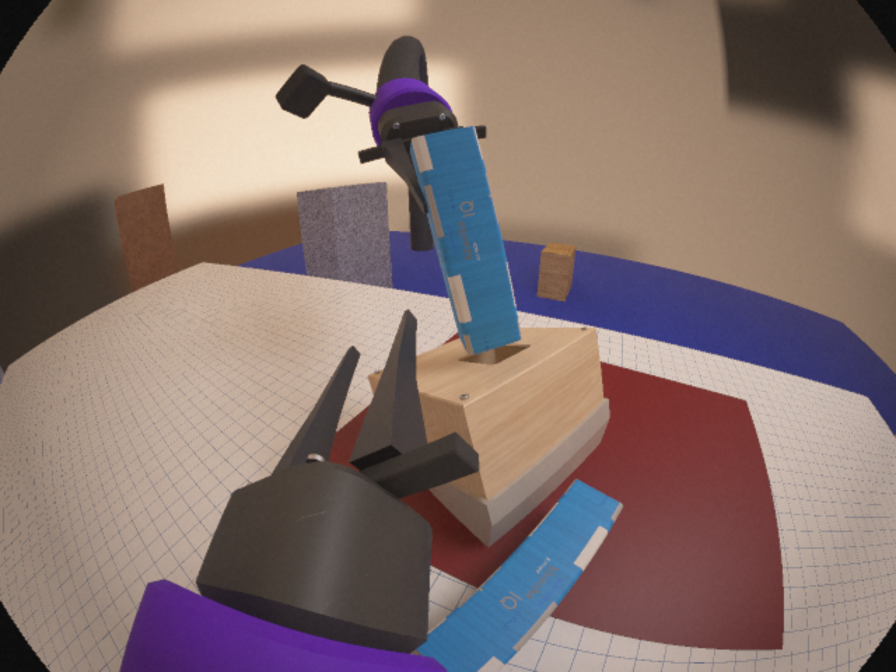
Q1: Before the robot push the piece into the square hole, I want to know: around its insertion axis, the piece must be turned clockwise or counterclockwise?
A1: Counterclockwise
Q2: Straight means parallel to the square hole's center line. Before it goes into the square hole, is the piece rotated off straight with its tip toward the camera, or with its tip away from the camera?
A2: It's rotated with its tip away from the camera.
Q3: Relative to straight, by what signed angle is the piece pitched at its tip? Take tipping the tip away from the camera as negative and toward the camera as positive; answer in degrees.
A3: -10°
